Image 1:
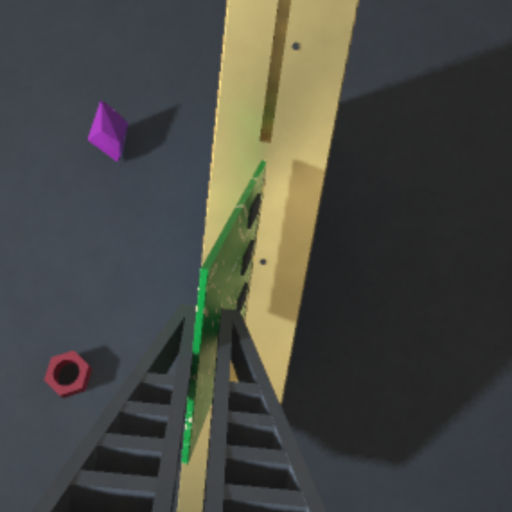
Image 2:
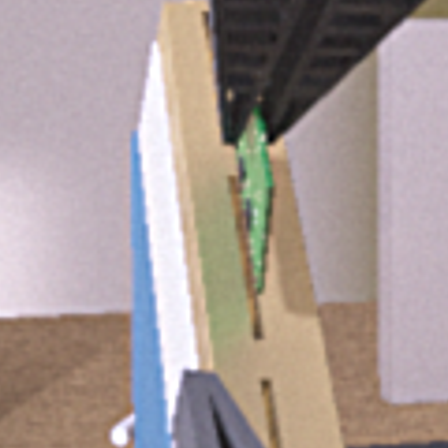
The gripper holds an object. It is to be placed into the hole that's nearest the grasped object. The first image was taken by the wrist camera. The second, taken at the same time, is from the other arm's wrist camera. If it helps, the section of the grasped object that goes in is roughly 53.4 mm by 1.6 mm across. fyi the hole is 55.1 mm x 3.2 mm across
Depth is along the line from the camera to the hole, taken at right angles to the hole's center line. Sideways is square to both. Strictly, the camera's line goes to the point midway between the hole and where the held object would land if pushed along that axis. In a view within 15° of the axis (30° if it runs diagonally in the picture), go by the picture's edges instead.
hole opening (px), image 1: (248, 259)
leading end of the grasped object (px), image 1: (252, 244)
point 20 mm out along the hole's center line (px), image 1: (242, 297)
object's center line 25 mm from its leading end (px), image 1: (231, 292)
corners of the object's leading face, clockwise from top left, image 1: (261, 161), (267, 163), (245, 317), (240, 315)
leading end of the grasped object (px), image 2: (247, 212)
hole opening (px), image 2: (245, 253)
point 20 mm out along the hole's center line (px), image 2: (258, 218)
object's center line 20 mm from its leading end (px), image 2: (249, 175)
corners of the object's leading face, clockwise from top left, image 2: (232, 139), (237, 139), (263, 292), (257, 292)
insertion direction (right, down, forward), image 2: [-0.02, 0.57, 0.82]
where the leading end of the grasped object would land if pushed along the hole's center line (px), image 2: (243, 225)
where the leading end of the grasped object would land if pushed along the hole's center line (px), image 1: (254, 232)
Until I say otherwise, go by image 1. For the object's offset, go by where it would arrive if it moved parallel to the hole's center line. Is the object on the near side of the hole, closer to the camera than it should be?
Yes
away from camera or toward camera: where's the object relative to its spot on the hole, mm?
toward camera, 9.8 mm
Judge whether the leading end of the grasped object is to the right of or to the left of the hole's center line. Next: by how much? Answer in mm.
0.5 mm right
